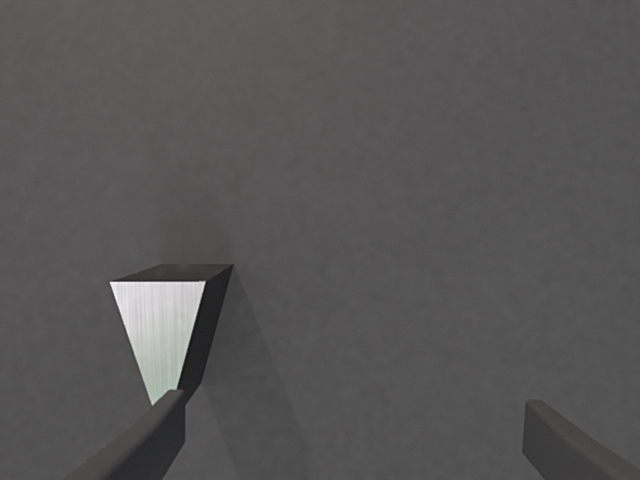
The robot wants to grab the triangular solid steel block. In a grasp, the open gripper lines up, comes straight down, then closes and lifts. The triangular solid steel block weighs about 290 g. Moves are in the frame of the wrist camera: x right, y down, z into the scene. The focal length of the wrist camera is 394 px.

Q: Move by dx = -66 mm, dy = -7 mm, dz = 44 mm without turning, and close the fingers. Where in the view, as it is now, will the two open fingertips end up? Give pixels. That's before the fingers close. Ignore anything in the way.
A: (55, 347) and (296, 354)

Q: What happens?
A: It's held firmly, and lifts cleanly.

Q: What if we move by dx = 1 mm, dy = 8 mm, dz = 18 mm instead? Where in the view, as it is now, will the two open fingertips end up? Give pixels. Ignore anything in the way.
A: (207, 415) and (498, 424)

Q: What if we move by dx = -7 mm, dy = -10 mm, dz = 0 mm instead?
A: (160, 381) and (498, 391)

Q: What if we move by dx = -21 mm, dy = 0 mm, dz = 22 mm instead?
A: (145, 387) and (426, 395)

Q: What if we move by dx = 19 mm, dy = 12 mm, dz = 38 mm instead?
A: (270, 405) and (522, 412)

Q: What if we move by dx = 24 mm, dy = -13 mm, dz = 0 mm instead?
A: (272, 369) and (611, 379)

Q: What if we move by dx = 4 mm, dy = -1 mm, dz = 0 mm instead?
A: (200, 415) and (539, 425)
